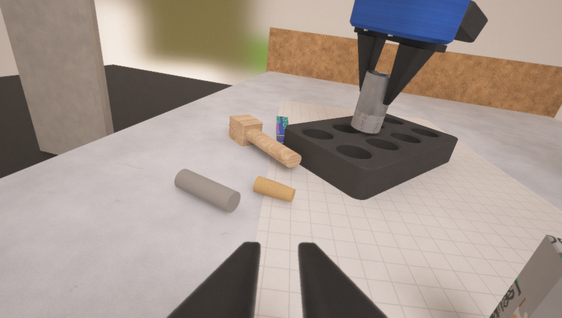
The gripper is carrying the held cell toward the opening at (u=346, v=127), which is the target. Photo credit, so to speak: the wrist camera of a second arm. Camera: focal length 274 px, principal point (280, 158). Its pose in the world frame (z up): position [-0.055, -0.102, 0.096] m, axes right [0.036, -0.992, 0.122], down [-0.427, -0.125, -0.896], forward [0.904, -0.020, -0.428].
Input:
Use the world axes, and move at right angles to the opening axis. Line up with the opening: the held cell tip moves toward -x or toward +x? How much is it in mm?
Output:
Hard to tell from this view: somewhere between 2.0 mm +x and 16.0 mm +x. A closer look or another angle would help.

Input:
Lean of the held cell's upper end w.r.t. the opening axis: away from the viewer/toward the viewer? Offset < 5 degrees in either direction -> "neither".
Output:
neither

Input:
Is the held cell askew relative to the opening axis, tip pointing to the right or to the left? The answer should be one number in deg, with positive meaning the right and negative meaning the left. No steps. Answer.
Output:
-3

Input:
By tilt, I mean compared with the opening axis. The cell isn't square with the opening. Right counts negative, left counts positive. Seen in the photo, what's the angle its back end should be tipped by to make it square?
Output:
3°

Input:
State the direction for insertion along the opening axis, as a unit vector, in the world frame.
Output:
[0.00, 0.00, -1.00]

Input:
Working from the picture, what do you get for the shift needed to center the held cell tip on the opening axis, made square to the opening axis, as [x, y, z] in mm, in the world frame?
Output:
[5.9, 19.1, 0.0]

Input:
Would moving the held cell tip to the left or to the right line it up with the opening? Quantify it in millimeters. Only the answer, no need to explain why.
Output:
20.0 mm left

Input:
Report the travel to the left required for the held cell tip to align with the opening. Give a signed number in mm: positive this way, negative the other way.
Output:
20.0

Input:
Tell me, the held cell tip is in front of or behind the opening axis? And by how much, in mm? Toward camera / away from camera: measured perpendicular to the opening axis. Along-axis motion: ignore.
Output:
Can't tell exactly from this view: probably between 11.0 mm in front and 6.0 mm behind. I'd look again from closer, or from another side.

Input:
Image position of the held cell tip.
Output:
(364, 127)

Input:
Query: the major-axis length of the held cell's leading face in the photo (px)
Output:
29

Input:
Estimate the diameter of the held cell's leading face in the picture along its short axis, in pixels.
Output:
9

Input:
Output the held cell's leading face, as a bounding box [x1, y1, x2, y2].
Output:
[350, 121, 379, 133]

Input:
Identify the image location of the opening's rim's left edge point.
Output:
(332, 124)

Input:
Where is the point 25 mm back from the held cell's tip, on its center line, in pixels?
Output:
(371, 107)

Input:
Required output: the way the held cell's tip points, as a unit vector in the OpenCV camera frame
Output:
[-0.15, 0.86, 0.49]

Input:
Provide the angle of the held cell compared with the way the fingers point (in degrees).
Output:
0

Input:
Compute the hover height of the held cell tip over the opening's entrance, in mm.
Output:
4.6

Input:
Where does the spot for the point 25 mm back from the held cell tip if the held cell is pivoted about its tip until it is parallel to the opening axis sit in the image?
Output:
(370, 106)

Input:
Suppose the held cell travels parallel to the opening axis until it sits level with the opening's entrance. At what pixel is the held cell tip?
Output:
(363, 131)
